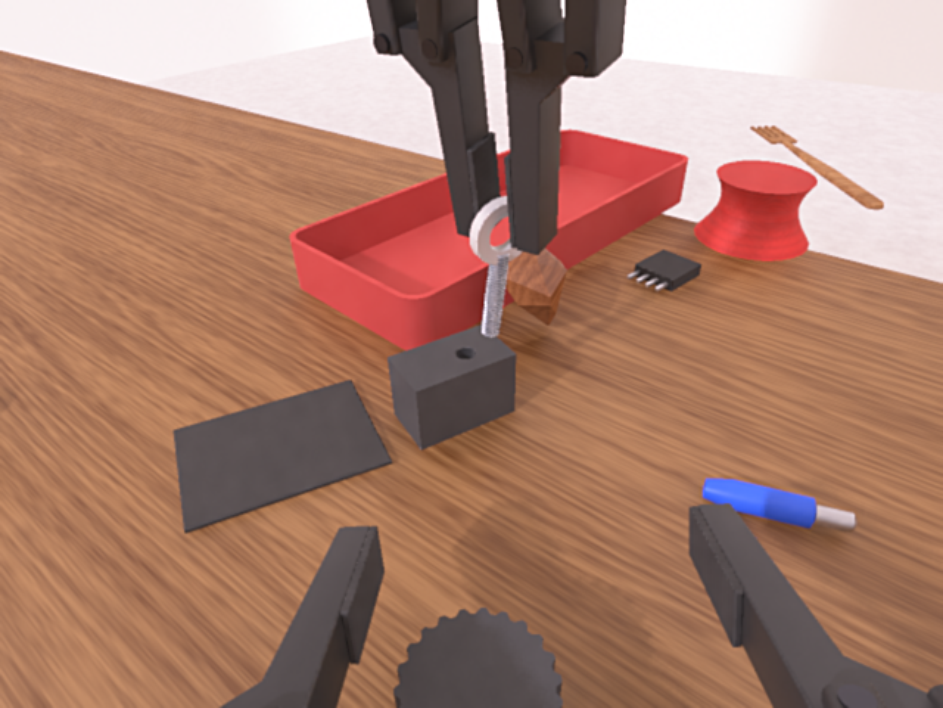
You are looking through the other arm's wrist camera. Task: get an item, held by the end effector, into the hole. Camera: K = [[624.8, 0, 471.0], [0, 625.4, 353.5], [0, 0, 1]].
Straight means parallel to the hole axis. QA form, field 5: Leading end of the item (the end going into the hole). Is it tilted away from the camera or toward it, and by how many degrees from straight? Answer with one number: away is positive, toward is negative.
2.8°
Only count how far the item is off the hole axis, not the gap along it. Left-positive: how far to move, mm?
8.3 mm
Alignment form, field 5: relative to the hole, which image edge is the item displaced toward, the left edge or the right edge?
Right edge
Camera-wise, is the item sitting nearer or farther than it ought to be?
farther
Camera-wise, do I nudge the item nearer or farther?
nearer
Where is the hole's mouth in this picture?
(465, 352)
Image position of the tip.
(490, 332)
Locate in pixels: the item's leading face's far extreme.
(490, 327)
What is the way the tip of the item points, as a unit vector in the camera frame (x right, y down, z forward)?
[-0.08, 0.78, 0.62]
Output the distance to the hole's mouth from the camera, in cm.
20.8 cm
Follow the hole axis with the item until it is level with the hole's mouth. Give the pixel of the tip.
(490, 345)
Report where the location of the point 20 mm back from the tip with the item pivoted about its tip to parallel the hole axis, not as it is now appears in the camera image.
(490, 279)
